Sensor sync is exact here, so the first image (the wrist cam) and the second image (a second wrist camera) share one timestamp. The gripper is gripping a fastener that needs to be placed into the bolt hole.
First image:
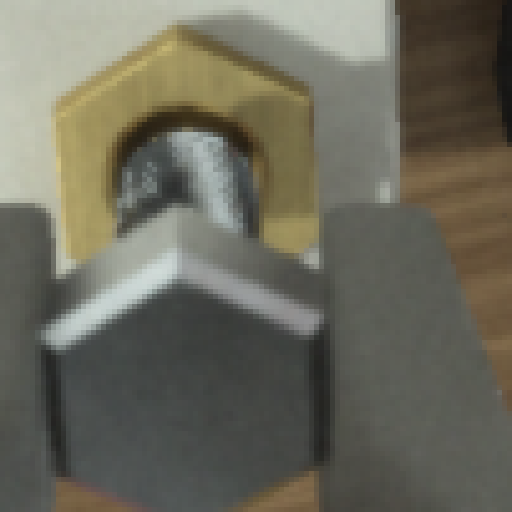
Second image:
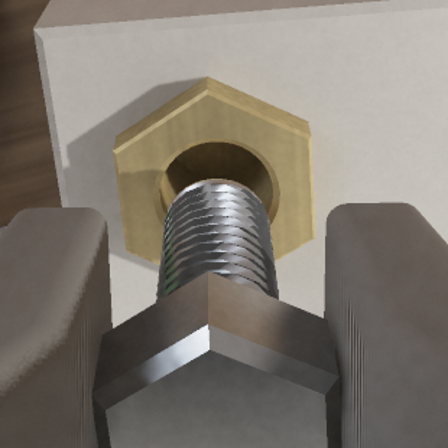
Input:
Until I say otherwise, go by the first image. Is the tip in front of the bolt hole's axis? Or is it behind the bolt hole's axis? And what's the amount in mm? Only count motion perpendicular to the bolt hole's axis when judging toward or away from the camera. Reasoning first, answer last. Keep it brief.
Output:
The first image: tip at (187, 193), bolt hole at (187, 181)
The second image: tip at (216, 224), bolt hole at (216, 196)
Let g be the gap along the axis, d the offset away from the first image's camera, and s the offset to the right in the first image
s ≈ 0.0 mm
In the first image it looks 1.0 mm out along the axis: 0.36 g + 0.93 d = 1.0
In the second image it looks 3.1 mm out along the axis: 0.43 g - 0.9 d = 3.1
Solving: g = 5.2 mm, d = -0.9 mm
Answer: 0.9 mm in front
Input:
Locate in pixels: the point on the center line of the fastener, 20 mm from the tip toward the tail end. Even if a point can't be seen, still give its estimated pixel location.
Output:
(187, 291)
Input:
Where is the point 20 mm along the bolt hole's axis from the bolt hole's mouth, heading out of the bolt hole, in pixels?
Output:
(186, 274)
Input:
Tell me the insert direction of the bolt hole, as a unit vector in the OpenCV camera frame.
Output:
[0.00, -0.45, 0.89]
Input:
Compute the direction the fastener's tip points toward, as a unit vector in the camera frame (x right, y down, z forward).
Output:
[0.00, -0.45, 0.89]
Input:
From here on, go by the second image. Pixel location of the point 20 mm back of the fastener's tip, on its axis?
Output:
(218, 321)
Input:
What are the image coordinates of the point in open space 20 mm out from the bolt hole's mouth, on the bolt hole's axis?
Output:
(217, 284)
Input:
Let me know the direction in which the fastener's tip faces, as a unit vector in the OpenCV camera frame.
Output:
[-0.01, -0.41, 0.91]
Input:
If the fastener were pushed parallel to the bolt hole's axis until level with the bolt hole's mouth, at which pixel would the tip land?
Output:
(216, 204)
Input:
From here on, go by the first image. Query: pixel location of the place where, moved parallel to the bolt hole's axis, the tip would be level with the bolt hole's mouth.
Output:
(187, 171)
